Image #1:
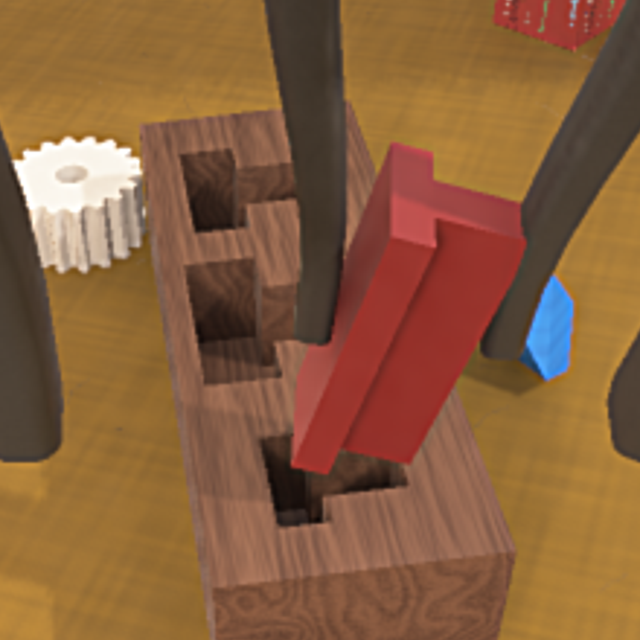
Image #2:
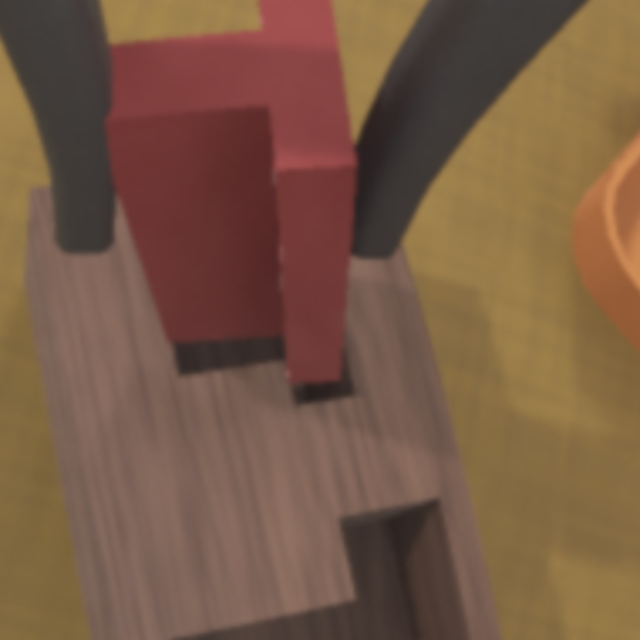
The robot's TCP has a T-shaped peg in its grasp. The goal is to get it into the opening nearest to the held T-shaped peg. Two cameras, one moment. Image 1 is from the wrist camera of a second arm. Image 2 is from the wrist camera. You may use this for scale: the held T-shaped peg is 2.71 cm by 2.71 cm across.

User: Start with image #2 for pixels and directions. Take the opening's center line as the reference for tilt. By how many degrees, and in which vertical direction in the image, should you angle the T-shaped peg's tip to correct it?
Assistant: 5° up
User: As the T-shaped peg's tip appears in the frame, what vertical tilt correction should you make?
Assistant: Tip tilted up
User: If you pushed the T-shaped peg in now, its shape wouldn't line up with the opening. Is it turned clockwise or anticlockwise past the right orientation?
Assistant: It's turned clockwise past it.
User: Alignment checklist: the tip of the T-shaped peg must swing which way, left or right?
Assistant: left
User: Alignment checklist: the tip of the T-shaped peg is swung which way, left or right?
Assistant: right
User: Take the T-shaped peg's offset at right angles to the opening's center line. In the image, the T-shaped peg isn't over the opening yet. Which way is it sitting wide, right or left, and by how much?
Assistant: Left, 3.8 mm
